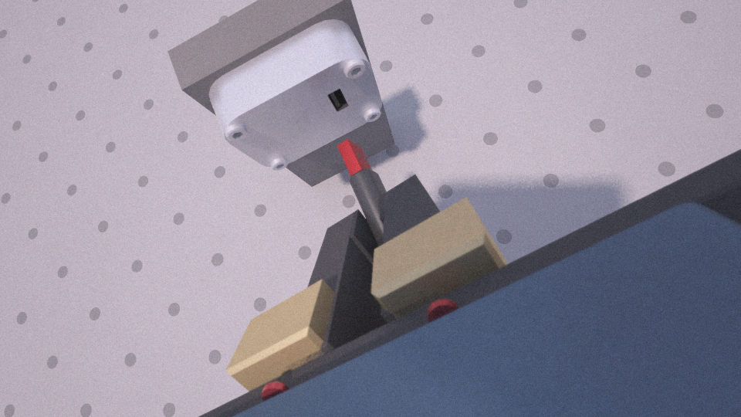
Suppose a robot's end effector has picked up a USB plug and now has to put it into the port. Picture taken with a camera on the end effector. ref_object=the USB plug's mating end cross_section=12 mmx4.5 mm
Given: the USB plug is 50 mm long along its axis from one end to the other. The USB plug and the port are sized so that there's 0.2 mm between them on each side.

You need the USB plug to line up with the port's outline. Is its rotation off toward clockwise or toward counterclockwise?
It's off toward counterclockwise.
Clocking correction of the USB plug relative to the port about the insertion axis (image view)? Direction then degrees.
CW 12 deg
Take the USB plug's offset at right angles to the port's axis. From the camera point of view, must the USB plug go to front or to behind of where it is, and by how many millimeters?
To front, 2.2 mm
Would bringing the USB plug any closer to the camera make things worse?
No
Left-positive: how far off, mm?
3.5 mm
